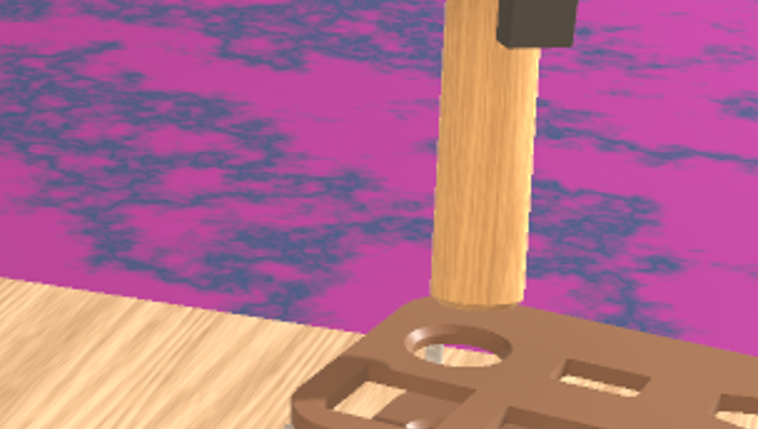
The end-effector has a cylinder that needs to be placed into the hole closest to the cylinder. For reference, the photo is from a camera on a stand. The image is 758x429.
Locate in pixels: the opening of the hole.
(458, 345)
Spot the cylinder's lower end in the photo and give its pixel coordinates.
(476, 302)
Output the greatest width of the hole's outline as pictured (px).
93 px
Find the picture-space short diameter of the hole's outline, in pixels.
36 px
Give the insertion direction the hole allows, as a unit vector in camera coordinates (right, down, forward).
[-0.05, 0.91, 0.41]
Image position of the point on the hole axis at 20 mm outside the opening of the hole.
(464, 273)
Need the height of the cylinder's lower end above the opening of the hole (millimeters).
15.9 mm
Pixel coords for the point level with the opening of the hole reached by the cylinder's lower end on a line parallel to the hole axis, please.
(471, 360)
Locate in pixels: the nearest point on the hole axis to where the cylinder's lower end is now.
(463, 288)
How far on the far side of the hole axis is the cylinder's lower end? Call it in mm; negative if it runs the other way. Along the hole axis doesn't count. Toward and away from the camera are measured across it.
-9.4
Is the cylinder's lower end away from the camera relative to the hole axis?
no
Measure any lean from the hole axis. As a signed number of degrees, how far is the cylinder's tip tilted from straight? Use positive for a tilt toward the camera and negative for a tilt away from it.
+10°
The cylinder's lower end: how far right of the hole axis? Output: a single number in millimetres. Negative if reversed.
+3.6
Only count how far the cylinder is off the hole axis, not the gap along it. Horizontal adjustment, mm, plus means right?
-3.6 mm
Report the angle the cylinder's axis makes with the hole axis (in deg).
10°
